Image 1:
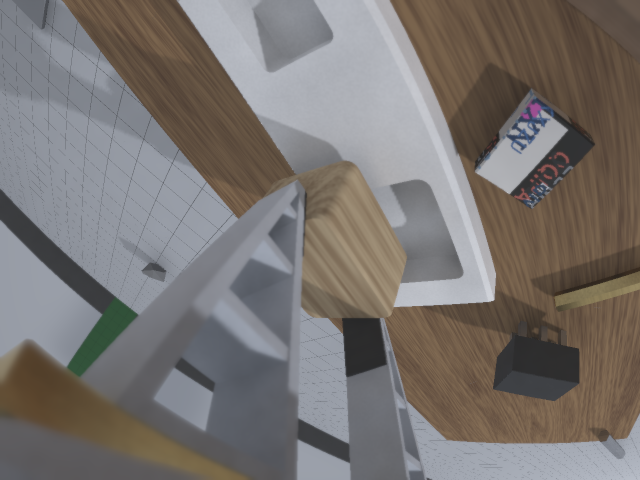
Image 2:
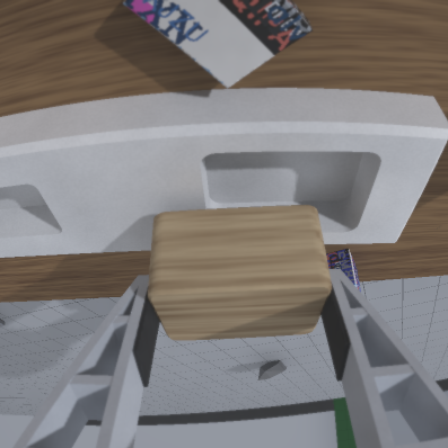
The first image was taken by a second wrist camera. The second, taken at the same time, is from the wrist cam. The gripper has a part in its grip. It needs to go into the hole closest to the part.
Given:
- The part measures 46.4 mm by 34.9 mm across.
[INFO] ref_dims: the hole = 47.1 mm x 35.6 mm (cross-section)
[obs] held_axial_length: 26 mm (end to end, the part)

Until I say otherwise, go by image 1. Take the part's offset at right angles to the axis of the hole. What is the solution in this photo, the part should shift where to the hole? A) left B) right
B
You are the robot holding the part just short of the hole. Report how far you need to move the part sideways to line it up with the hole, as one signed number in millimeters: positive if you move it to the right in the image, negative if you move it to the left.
+22.5 mm
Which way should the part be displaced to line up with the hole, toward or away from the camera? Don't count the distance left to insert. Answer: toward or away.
away
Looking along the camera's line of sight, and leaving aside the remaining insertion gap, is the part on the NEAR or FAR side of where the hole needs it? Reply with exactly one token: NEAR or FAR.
NEAR
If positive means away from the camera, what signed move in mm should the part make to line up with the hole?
+0.7 mm
